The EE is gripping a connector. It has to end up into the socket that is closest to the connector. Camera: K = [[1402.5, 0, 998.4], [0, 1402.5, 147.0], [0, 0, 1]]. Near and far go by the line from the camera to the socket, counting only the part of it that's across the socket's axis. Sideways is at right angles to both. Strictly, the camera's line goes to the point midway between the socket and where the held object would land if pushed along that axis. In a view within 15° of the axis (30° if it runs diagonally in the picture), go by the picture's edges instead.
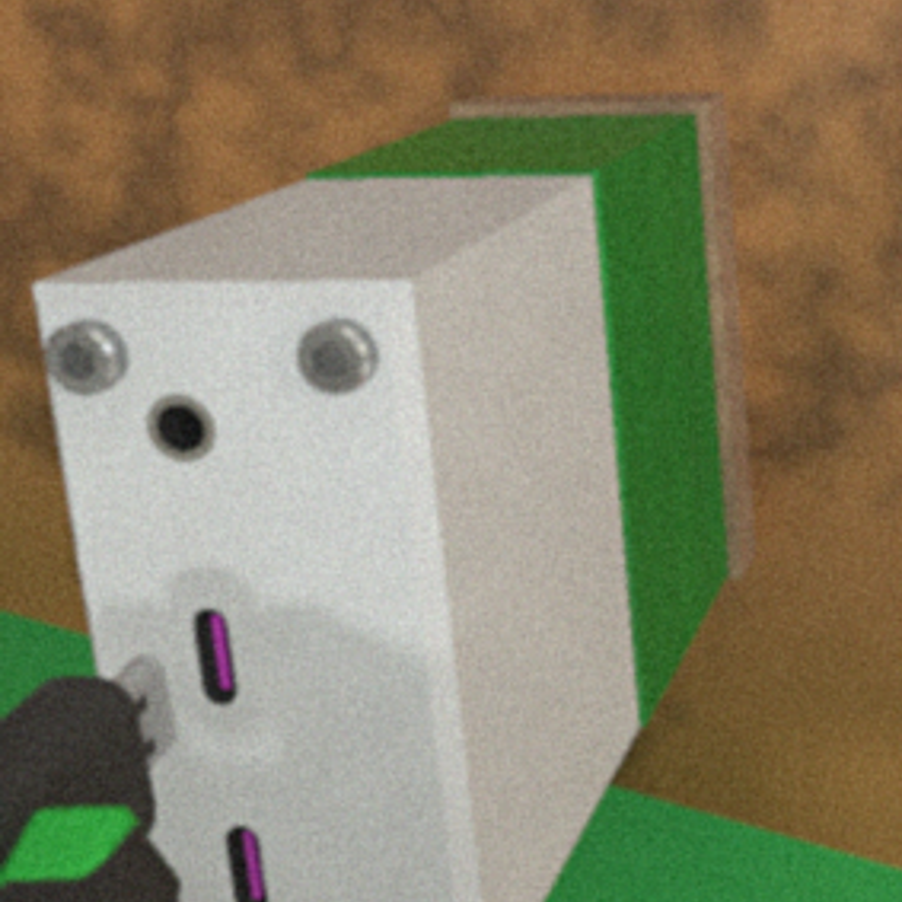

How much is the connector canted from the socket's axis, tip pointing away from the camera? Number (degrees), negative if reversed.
2

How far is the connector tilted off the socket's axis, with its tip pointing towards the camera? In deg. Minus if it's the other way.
-2

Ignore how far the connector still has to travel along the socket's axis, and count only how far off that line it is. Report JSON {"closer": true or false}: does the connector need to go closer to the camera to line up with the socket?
{"closer": false}

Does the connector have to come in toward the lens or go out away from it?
out

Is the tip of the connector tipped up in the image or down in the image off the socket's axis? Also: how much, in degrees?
4° up

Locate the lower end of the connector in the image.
(156, 699)

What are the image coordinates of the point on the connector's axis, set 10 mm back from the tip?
(72, 784)

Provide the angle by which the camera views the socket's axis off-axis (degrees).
44

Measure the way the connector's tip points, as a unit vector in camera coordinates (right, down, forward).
[0.01, -0.22, 0.98]

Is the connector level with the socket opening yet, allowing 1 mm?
no

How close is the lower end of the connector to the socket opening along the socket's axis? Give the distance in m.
0.009 m

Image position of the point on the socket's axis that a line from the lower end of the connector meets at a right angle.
(146, 716)

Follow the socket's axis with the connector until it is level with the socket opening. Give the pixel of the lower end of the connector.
(224, 640)
